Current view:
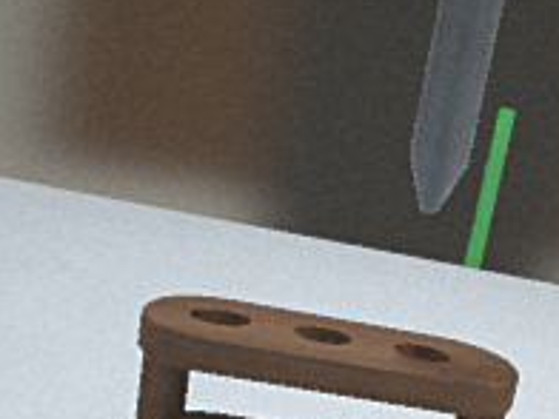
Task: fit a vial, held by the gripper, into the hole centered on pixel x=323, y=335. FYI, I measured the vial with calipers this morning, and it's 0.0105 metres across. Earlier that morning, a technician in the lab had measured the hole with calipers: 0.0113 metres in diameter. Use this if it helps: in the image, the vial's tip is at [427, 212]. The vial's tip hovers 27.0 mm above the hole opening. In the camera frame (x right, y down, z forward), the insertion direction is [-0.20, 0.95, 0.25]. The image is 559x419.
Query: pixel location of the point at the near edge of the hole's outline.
[320, 342]
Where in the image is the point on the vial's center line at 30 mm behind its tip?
[463, 38]
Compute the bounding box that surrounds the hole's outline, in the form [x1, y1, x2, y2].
[294, 326, 351, 344]
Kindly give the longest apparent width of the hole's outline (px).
59 px
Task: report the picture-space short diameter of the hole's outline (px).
15 px
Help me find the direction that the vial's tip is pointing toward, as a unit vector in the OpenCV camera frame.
[-0.20, 0.95, 0.25]
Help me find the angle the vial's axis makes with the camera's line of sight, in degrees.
86°
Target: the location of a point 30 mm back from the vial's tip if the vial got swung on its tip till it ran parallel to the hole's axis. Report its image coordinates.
[463, 38]
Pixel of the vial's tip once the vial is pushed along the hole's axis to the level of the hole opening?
[398, 353]
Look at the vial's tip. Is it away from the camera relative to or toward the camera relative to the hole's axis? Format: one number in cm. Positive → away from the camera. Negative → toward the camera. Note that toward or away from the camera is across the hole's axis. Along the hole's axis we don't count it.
-0.29
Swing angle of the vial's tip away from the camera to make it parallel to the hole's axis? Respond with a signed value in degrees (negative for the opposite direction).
0
